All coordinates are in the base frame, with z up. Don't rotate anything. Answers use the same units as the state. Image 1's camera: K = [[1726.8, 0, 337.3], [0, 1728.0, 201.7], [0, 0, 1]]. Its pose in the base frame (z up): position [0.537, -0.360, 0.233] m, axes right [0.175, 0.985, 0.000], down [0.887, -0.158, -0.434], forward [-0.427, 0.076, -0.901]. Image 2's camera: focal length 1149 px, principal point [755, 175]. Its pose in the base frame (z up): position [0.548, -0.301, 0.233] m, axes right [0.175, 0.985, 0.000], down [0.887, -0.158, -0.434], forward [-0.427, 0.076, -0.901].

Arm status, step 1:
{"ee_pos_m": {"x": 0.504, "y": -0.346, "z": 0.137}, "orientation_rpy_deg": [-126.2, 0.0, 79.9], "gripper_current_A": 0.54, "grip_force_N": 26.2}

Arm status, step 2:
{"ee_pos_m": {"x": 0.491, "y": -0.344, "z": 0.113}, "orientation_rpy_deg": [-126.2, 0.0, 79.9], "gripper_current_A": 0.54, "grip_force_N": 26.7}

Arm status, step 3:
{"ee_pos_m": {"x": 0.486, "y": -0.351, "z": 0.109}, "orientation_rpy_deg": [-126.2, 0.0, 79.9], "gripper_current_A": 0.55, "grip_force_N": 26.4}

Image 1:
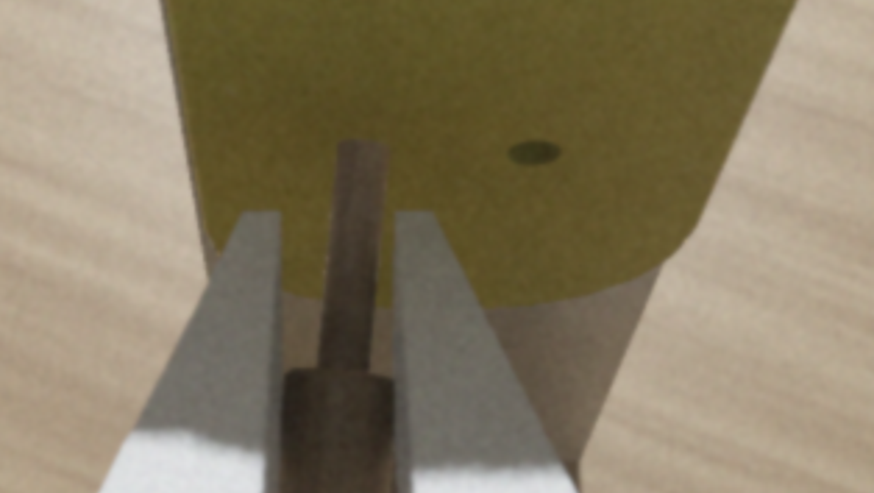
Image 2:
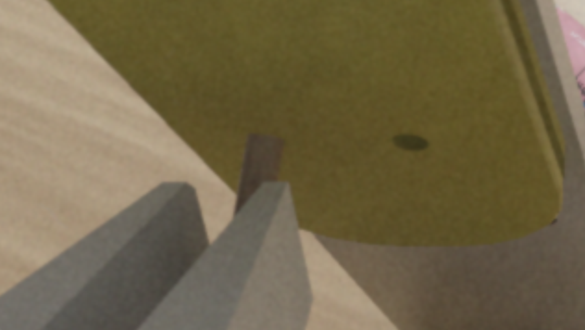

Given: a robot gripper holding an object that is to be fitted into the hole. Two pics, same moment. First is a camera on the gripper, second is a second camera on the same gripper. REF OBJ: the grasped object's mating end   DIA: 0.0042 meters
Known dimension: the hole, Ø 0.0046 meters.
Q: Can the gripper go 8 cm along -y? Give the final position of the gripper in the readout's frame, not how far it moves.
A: {"x": 0.486, "y": -0.431, "z": 0.109}
